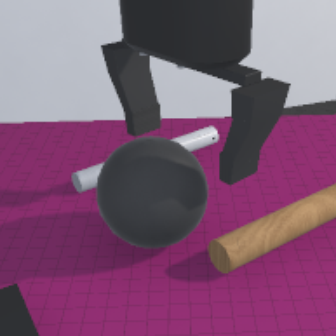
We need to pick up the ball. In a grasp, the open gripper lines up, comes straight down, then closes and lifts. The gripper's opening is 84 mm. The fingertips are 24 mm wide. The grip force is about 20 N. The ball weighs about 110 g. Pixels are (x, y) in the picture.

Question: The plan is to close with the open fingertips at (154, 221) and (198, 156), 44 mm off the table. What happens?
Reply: It's held firmly, and lifts cleanly.
